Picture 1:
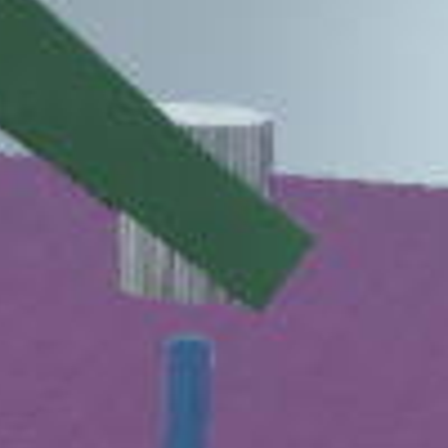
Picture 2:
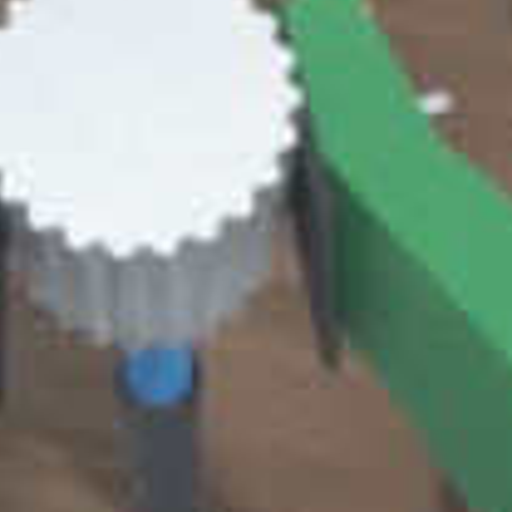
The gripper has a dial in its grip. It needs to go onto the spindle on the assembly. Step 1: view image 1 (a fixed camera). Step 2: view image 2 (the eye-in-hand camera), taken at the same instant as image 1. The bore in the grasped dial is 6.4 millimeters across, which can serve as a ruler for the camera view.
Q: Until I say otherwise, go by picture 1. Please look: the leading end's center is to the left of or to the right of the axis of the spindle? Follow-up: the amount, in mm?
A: 0.0 mm
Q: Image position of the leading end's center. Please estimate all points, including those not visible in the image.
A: [191, 288]
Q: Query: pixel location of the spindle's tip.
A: [189, 337]
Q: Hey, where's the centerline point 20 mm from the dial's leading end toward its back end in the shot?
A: [196, 135]
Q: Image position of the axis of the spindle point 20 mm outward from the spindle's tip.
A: [194, 184]
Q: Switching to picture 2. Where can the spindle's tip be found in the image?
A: [147, 243]
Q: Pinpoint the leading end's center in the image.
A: [145, 215]
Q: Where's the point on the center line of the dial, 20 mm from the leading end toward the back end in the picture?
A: [136, 113]
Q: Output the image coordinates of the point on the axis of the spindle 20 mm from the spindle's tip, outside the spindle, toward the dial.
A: [139, 149]
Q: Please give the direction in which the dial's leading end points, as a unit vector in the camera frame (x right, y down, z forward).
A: [0.02, 0.45, 0.89]
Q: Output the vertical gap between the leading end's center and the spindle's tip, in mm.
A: 6.4 mm
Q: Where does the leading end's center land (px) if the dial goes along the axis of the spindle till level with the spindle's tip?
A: [147, 243]
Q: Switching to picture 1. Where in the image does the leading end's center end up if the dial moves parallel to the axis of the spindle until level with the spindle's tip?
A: [189, 337]
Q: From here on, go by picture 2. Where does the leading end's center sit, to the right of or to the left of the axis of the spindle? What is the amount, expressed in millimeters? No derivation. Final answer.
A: 0.0 mm
